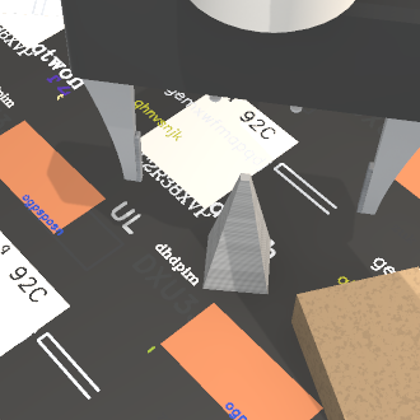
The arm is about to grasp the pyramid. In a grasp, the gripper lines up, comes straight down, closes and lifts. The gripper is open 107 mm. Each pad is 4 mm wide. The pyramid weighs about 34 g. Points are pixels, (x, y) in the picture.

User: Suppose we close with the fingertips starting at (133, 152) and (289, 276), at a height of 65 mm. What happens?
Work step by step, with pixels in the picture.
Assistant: Way in: clear.
Between the pads: nothing. They close 12 mm to the side of it.
Answer: The fingers miss it, and close on air.
